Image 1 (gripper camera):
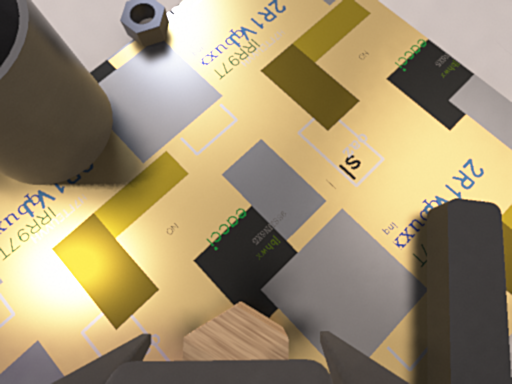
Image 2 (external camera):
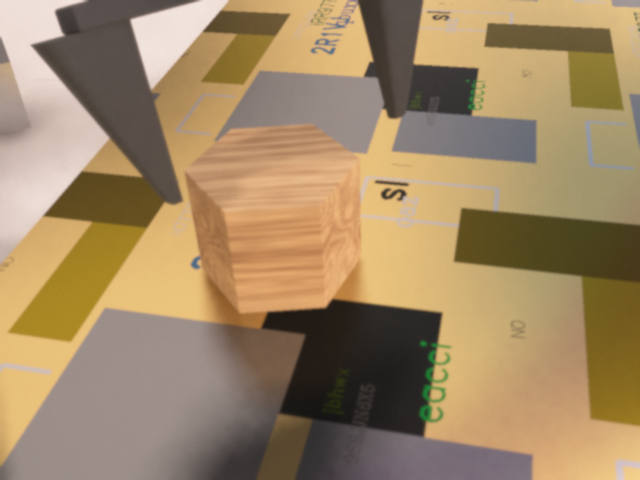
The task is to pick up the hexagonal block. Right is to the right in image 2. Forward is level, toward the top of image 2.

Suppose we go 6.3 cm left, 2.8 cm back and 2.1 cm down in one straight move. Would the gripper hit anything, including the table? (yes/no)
yes
